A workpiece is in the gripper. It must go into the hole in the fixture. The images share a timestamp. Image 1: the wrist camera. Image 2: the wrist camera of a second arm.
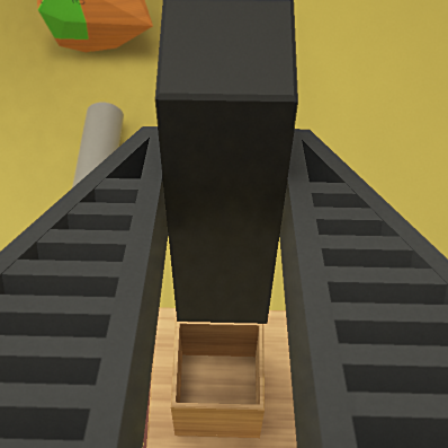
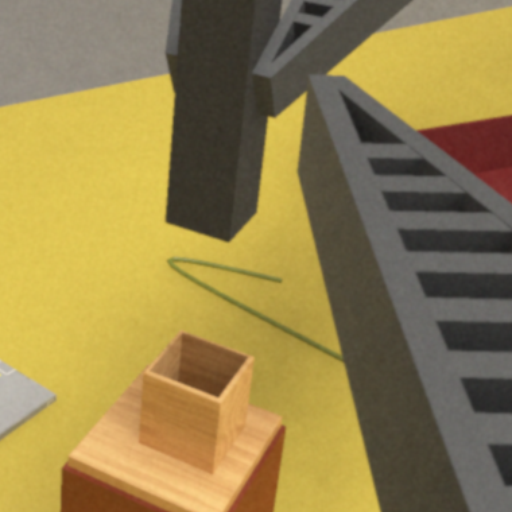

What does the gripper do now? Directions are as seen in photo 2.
It's lined up and straight, so push it straight in.
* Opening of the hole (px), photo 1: (218, 362)
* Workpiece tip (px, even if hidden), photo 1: (222, 282)
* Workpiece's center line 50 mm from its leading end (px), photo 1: (225, 150)
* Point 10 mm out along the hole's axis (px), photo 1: (218, 349)
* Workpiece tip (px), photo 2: (211, 219)
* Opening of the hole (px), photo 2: (199, 363)
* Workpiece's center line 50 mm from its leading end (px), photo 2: (228, 48)
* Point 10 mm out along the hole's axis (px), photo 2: (202, 336)
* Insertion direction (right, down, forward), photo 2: [-0.03, 0.90, 0.43]
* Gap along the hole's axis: 4.90 cm
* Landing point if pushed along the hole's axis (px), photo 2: (197, 363)
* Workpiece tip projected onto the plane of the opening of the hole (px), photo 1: (221, 362)
